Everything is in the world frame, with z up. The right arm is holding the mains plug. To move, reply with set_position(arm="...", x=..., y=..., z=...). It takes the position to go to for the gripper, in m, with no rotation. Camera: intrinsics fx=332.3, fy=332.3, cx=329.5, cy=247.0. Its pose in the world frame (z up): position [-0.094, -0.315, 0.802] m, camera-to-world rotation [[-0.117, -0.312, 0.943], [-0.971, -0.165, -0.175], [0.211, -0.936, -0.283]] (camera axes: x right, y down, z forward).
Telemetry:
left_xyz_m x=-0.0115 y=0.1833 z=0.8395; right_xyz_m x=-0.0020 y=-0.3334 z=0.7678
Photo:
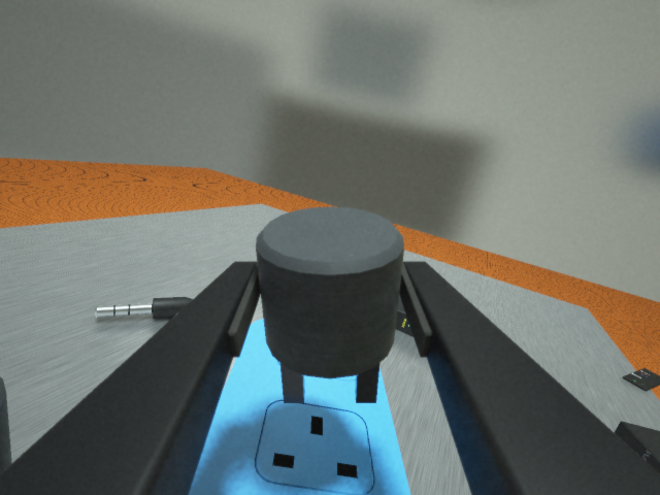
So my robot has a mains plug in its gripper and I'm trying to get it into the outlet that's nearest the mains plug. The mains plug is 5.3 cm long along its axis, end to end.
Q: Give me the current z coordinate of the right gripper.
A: 0.7678 m
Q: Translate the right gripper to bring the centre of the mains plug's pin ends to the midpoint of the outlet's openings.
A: set_position(arm="right", x=-0.0006, y=-0.3351, z=0.7370)
